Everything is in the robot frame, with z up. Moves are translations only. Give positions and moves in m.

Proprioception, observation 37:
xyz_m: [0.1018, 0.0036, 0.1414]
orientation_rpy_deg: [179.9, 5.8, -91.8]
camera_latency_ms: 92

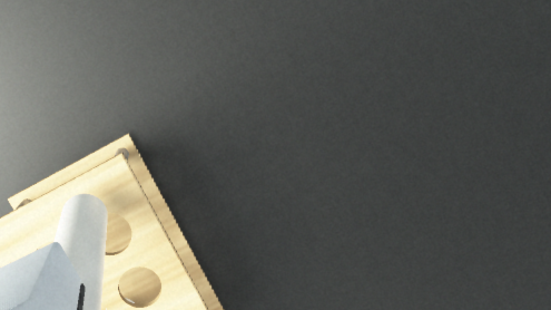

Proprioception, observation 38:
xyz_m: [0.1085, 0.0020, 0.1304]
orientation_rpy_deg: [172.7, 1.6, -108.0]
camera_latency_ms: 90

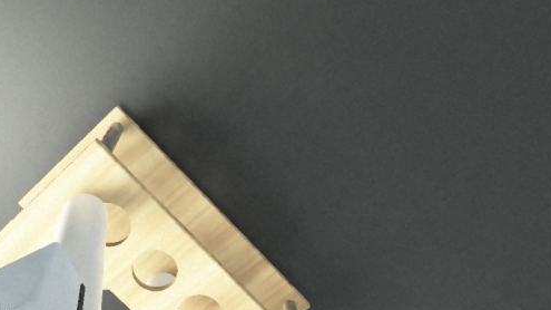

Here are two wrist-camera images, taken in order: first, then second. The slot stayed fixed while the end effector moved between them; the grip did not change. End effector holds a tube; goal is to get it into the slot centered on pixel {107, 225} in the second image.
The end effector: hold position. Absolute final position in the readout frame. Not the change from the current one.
[0.1085, 0.0020, 0.1304]
